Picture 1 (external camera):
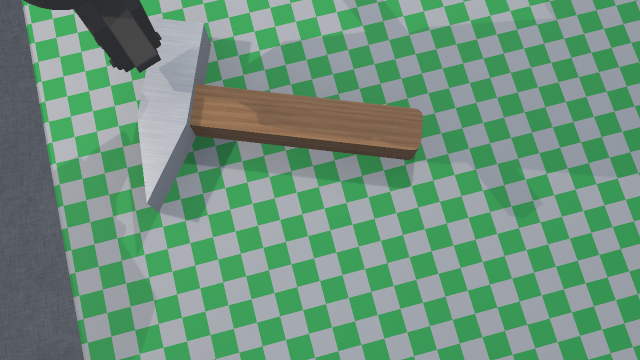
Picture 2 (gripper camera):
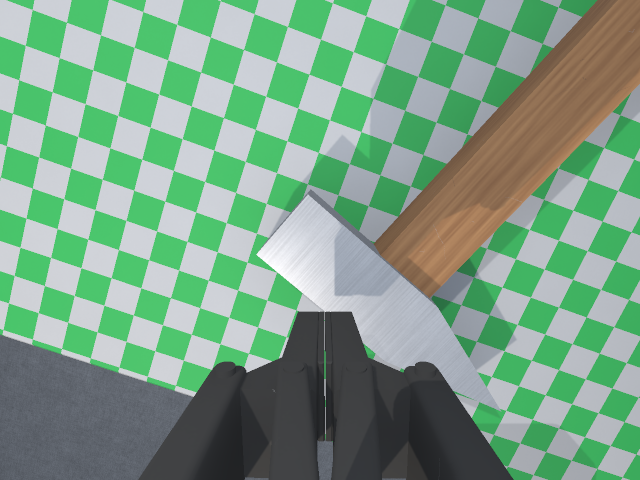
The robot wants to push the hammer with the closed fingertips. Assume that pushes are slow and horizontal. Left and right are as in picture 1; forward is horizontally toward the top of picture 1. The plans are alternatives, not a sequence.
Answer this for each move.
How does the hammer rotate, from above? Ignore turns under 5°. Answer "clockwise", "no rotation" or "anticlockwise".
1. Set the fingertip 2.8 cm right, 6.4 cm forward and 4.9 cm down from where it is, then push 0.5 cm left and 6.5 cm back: no rotation
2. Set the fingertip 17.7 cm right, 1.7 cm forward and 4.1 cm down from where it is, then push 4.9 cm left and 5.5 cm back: clockwise
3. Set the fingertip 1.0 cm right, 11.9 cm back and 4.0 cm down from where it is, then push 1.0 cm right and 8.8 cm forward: clockwise
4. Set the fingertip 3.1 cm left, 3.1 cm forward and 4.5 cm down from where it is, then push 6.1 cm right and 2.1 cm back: clockwise
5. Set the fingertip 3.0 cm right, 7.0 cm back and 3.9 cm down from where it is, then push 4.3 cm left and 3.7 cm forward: clockwise
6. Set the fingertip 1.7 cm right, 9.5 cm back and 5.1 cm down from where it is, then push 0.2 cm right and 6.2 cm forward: clockwise
